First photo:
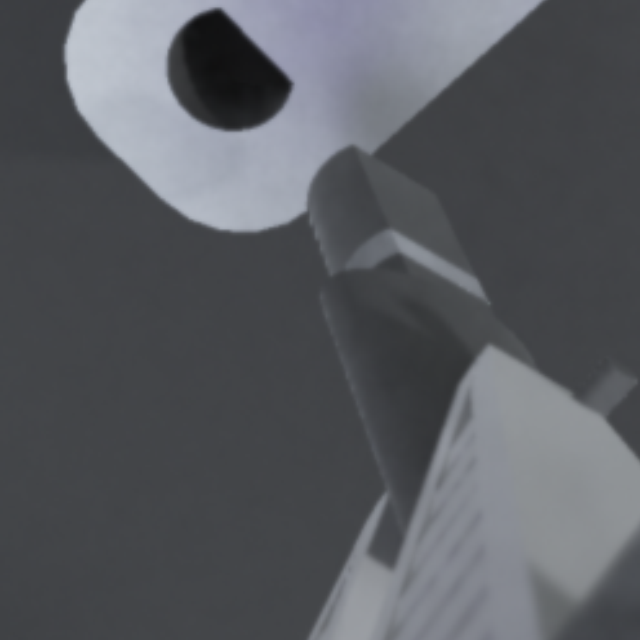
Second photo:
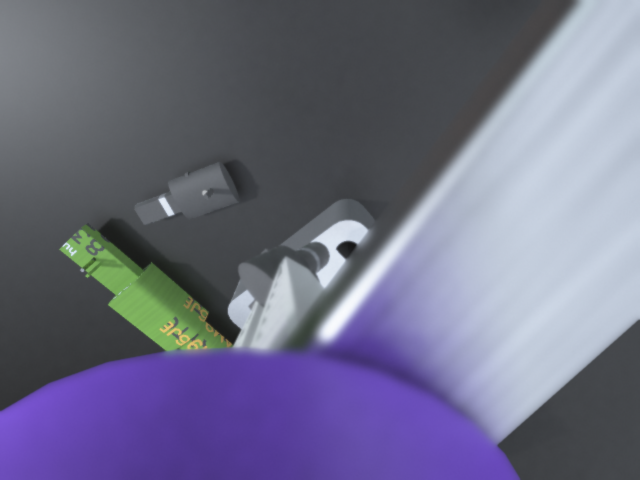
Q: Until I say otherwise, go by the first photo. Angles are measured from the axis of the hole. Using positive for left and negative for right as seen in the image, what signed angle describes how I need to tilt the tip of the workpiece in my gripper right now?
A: -14°

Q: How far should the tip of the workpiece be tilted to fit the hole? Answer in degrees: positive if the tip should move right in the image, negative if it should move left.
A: +14°

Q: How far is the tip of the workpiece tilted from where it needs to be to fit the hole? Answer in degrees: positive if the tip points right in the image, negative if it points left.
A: -14°

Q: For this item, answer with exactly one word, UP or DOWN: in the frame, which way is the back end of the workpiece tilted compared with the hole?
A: DOWN

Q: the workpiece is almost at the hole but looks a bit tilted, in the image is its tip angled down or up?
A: its tip is angled up.

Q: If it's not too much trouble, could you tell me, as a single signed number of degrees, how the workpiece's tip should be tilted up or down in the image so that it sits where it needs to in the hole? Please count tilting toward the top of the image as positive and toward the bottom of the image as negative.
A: -16°

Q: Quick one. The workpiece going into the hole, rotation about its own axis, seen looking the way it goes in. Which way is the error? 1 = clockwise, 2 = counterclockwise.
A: 2

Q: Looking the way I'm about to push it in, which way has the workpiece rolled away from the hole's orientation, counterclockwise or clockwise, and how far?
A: Counterclockwise, 9°.

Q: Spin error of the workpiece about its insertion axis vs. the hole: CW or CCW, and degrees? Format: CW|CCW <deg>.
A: CCW 9

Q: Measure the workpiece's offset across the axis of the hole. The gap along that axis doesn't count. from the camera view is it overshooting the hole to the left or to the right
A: to the right

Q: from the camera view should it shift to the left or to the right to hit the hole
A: to the left

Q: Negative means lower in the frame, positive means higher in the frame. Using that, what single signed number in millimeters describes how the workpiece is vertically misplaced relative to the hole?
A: -6 mm

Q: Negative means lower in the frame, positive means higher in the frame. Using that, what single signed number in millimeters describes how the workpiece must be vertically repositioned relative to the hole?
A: +6 mm
